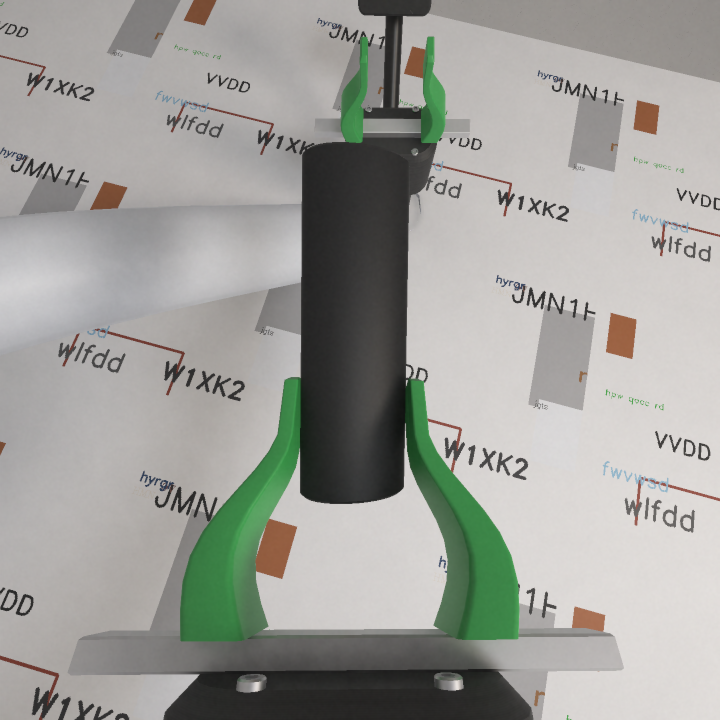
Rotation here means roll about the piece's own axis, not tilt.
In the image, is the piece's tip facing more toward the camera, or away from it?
away
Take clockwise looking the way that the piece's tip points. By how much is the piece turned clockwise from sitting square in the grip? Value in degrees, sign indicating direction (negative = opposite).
12
